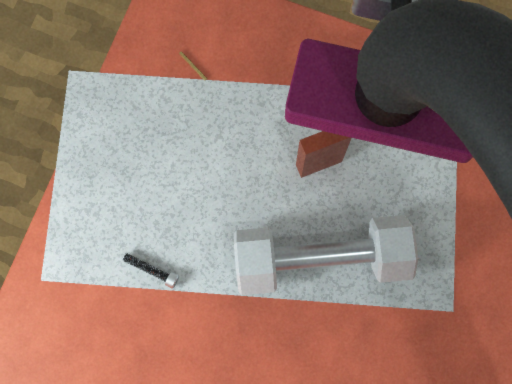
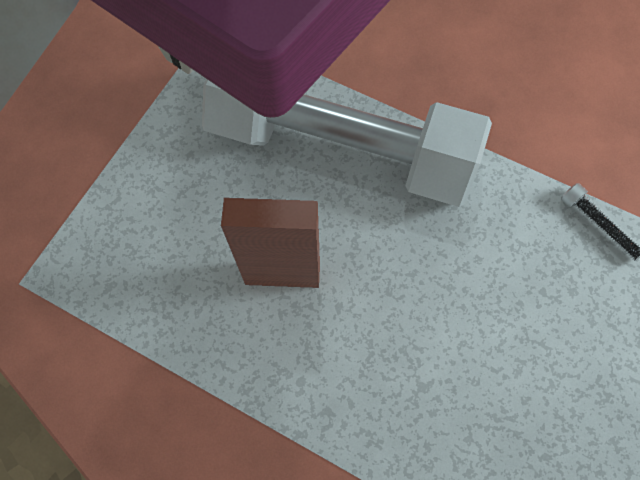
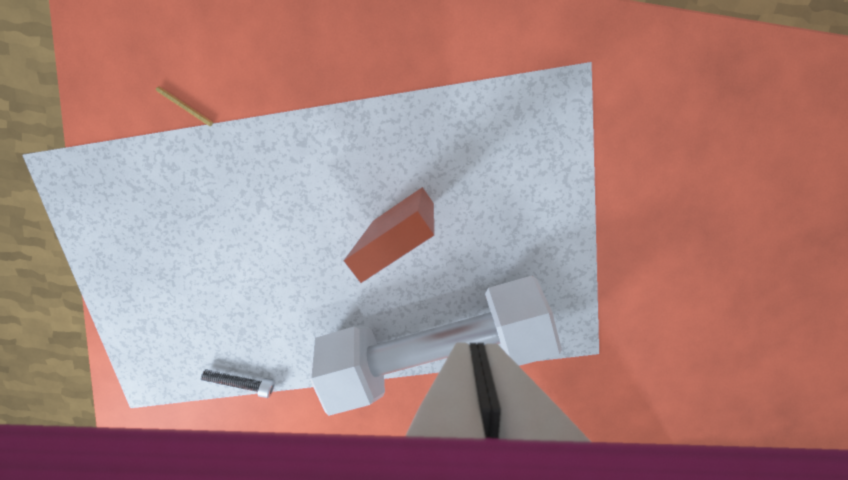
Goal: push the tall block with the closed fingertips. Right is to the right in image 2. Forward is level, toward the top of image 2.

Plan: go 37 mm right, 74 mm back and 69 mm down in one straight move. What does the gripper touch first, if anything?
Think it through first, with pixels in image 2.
Path of the gripper's tip: (192, 52) to (294, 290)
Height above the table: 188 mm to 119 mm
Nothing is in the way.
Answer: Nothing
